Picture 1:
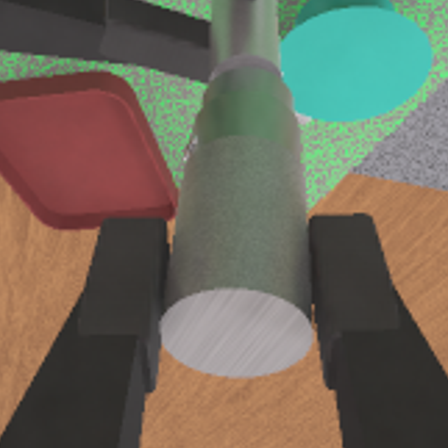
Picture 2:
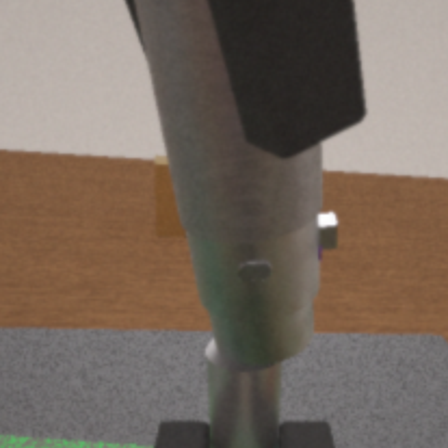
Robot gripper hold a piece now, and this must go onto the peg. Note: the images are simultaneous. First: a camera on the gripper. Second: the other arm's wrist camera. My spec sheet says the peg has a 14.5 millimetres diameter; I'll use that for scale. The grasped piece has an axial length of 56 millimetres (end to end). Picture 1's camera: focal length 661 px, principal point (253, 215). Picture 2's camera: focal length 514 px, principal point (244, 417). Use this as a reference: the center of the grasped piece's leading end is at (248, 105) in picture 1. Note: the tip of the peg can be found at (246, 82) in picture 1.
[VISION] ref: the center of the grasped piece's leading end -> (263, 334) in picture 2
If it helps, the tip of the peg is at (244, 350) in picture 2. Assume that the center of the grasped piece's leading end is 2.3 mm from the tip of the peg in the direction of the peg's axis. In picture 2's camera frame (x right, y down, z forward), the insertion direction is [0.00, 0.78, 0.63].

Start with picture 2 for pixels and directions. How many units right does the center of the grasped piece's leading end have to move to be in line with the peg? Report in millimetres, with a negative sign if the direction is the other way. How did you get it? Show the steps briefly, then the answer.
Leading end at (263, 334), peg at (244, 350)
Gap along the axis ≈ 2.3 mm
Pushed straight on, it lands at (263, 344)
Its miss has a component of 18.8 px right
Scale that way ≈ 5.33 px/mm
Offset = 18.8 / 5.33 = 3.5 mm
Final answer: -3.5

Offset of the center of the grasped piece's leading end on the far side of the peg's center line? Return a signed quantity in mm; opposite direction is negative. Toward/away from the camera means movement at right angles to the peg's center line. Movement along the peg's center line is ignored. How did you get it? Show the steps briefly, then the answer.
Picture 2: leading end at (263, 334), peg at (244, 350)
Picture 1: leading end at (248, 105), peg at (246, 82)
Let g be the gap along the axis, d the offset away from picture 2's camera, and s the offset to the right in picture 2
s ≈ 3.5 mm
In picture 2 it looks 3.0 mm out along the axis: 0.85 g + 0.52 d - 0.01 s = 3.0
In picture 1 it looks 0.3 mm across the axis (right is positive): 0.89 d - 0.45 s = 0.3
Solving: g = 2.3 mm, d = 2.1 mm
Final answer: 2.1

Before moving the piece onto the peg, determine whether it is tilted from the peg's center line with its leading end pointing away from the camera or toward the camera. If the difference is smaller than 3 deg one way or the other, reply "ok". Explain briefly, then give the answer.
If it were straight, the piece would be seen about 60° from end-on
It's seen about 54° from end-on
Its back end leans 60 - 54 = 6° toward the camera, so its leading end points away from the camera
Final answer: Away
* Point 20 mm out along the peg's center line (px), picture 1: (248, 157)
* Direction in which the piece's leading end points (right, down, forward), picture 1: [0.03, -0.71, 0.71]
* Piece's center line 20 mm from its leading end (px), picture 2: (252, 231)
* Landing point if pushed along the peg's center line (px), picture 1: (247, 97)
